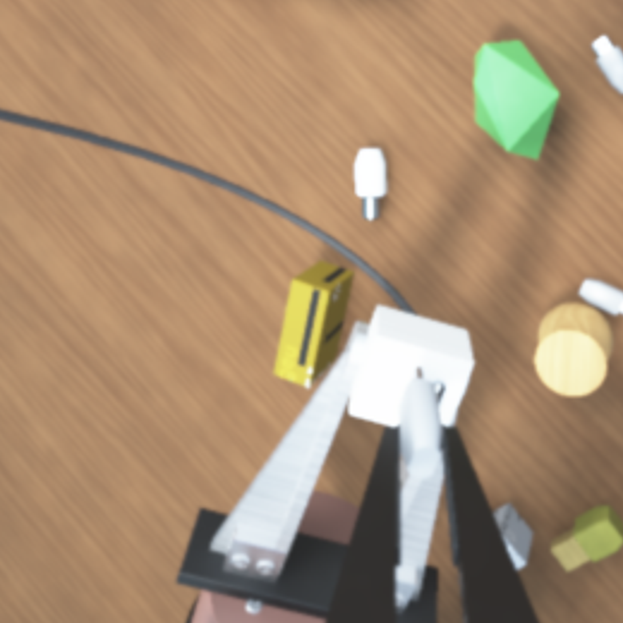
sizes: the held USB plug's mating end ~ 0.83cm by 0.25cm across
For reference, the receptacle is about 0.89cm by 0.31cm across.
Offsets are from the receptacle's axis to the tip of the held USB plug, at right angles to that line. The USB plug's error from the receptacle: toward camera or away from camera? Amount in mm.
Toward camera, 8 mm.
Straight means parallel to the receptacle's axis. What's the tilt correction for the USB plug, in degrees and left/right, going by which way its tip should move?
2° right
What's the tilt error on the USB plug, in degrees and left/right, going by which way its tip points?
2° left
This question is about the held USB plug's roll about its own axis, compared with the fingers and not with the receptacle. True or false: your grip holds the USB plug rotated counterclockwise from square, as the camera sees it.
False
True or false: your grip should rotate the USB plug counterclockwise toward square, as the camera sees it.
True
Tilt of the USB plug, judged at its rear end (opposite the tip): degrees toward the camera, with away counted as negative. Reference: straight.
-5°
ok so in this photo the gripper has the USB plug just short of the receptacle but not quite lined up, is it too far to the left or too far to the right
too far to the left
